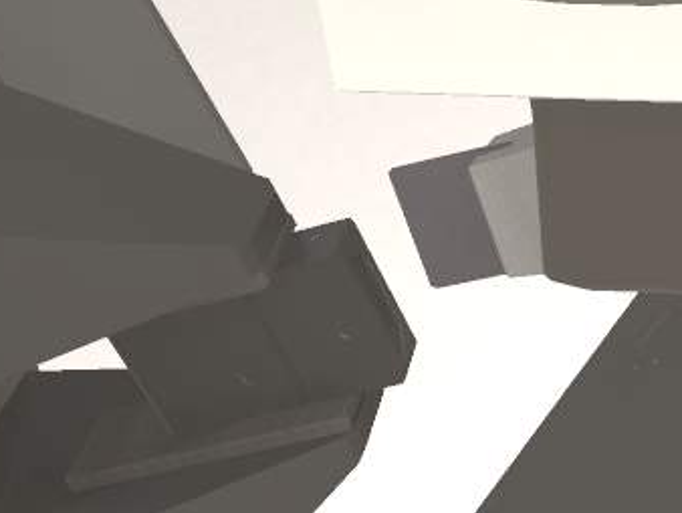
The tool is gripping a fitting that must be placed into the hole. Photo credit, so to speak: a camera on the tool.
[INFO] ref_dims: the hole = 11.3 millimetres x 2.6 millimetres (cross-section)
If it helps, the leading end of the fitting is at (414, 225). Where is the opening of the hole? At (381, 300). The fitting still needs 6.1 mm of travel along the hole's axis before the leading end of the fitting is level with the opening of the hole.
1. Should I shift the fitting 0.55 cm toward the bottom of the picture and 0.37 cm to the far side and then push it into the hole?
Not yet. Tilt the fitting's back end 4° to the far side, pivoting on its tip. Roll it 12° counterclockwise, as seen from its back end. Then make that move, and push it straight in.

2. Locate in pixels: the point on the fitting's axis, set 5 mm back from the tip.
(468, 213)

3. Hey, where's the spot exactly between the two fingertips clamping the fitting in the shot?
(660, 211)

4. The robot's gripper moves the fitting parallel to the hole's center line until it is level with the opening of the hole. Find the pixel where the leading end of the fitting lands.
(347, 241)

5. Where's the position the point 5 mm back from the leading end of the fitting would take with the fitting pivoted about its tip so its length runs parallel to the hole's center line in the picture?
(469, 211)
